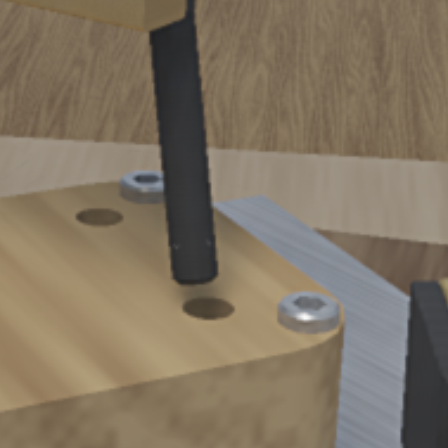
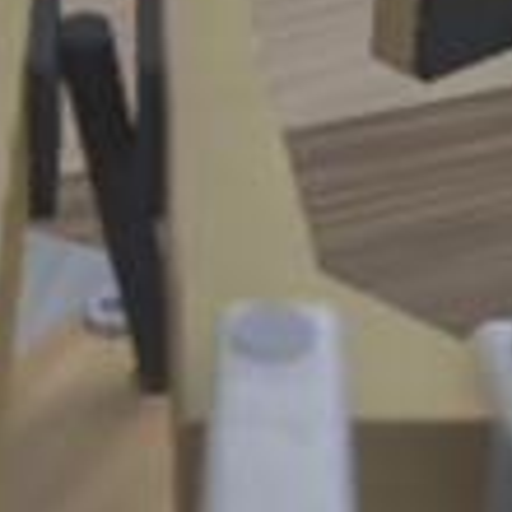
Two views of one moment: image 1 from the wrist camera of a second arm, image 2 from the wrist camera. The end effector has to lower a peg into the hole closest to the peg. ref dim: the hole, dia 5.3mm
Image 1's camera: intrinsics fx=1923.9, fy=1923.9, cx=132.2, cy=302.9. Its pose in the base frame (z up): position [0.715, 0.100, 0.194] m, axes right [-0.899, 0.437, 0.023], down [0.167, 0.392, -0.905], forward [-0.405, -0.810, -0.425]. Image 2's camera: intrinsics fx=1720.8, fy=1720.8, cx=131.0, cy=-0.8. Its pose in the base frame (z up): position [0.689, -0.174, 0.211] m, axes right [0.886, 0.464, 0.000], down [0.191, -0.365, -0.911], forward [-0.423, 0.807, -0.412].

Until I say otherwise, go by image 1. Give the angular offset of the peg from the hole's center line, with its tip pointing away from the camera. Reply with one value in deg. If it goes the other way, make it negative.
-16
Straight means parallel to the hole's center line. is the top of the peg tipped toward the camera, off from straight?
no
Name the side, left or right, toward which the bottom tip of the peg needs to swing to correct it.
left
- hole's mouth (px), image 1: (208, 308)
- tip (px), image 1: (195, 282)
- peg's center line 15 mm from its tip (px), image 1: (182, 134)
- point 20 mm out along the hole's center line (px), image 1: (216, 121)
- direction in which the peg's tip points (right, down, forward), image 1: [0.10, 0.98, 0.15]
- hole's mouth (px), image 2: (156, 378)
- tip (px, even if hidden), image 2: (161, 363)
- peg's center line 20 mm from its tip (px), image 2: (126, 218)
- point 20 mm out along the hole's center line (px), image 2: (157, 196)
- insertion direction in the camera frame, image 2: [0.00, 0.91, 0.41]
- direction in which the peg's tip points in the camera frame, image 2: [0.16, 0.76, 0.63]
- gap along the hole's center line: 3 mm
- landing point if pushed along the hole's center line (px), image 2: (161, 387)
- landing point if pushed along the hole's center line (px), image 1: (194, 306)
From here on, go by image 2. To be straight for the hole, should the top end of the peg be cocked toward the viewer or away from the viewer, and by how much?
Away from the viewer, 16°
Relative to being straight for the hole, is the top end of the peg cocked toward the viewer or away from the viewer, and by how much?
Toward the viewer, 16°
